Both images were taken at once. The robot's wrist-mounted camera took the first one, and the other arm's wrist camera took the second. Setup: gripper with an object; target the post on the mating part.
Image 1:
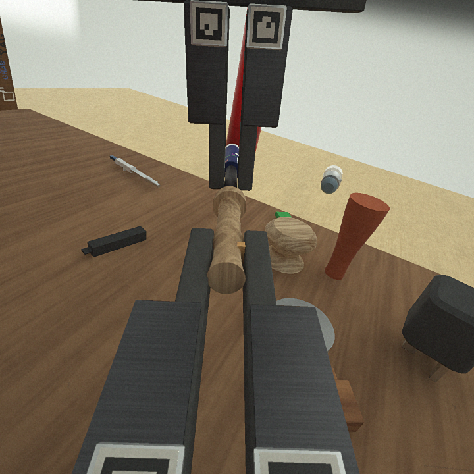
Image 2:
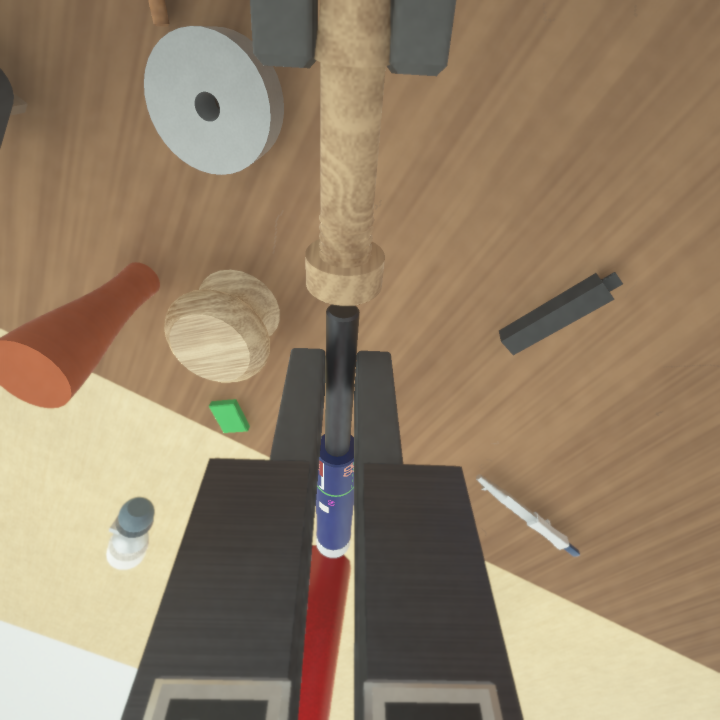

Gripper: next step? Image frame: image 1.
It's lined up and straight, so slide it straight on.
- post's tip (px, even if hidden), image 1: (230, 196)
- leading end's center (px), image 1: (229, 201)
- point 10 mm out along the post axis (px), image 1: (229, 203)
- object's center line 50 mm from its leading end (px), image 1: (227, 246)
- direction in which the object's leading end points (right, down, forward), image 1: [0.00, -0.45, 0.89]
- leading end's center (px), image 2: (344, 284)
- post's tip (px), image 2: (343, 309)
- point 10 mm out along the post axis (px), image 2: (344, 275)
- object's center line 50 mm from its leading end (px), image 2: (354, 22)
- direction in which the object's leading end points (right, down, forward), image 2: [-0.05, 0.74, 0.67]
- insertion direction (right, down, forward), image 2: [-0.05, 0.74, 0.67]
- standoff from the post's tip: 7.6 mm
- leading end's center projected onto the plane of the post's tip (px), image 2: (343, 309)
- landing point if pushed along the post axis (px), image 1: (230, 196)
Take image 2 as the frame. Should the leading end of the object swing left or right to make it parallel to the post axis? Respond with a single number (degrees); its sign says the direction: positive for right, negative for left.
0
